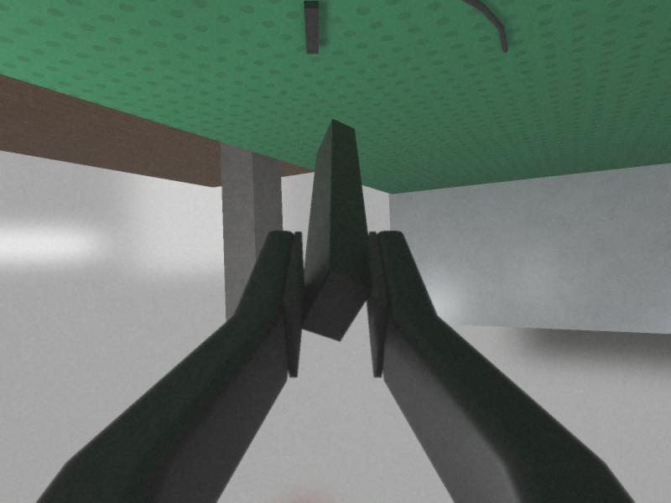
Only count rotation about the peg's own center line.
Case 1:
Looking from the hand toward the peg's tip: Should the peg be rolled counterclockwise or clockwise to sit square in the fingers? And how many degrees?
Counterclockwise, 24 deg
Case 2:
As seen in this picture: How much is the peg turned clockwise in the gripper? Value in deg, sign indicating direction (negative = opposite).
24
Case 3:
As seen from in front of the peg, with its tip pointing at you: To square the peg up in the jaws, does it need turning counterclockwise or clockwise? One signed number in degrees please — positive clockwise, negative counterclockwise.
24
